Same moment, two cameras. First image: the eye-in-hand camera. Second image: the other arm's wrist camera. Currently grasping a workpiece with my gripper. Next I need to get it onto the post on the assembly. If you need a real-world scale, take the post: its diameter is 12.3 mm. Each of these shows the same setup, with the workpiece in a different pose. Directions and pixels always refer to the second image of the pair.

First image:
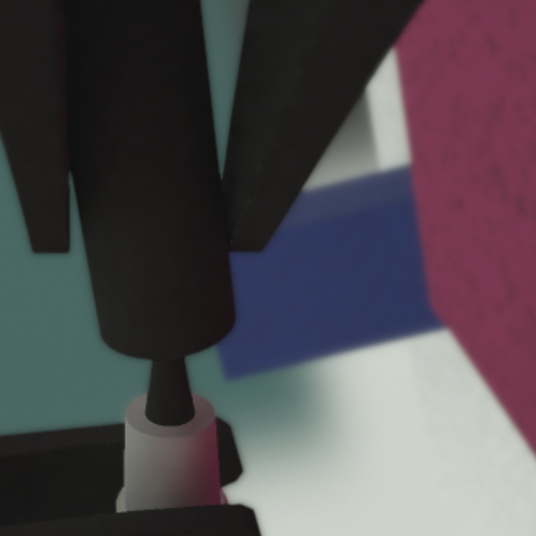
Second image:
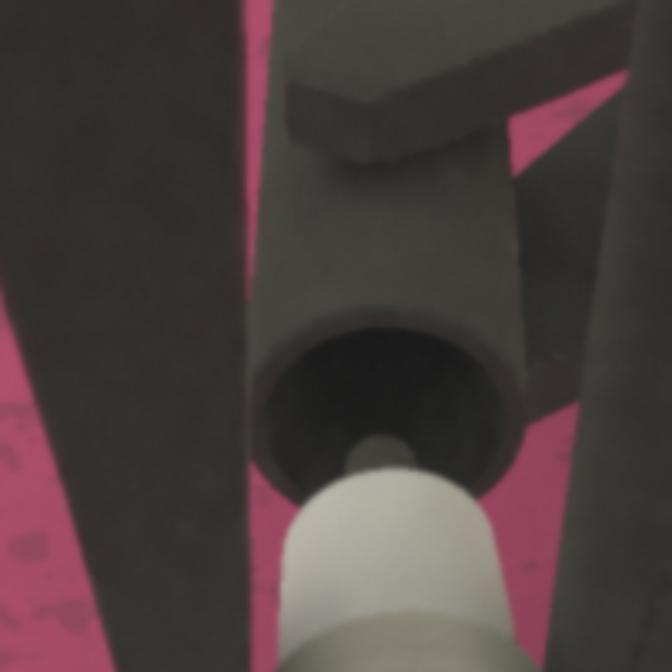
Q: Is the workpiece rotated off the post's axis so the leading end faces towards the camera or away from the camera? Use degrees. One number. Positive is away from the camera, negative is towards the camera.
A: 6

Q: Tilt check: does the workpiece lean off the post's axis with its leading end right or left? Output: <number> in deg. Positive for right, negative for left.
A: -3

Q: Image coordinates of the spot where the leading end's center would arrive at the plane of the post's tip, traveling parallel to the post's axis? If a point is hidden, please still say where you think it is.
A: (387, 463)

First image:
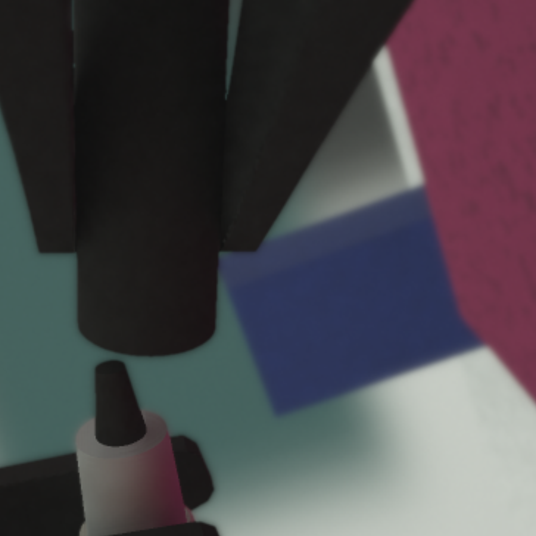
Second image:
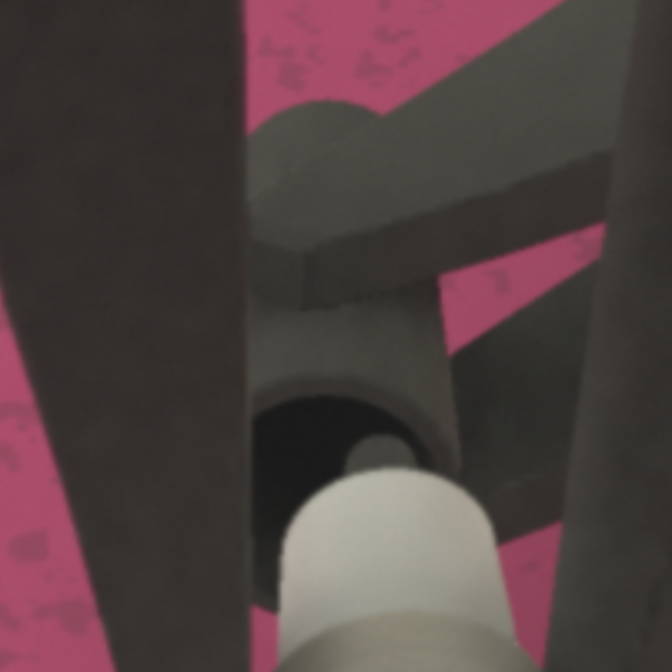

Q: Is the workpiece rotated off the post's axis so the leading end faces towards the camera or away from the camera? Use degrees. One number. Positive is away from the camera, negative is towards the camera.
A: -9

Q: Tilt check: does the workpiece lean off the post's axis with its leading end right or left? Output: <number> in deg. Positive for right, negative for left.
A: -1

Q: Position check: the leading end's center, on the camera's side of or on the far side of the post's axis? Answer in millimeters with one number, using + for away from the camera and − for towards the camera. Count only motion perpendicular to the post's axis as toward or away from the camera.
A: 5

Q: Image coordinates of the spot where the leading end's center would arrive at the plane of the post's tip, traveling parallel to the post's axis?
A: (325, 535)
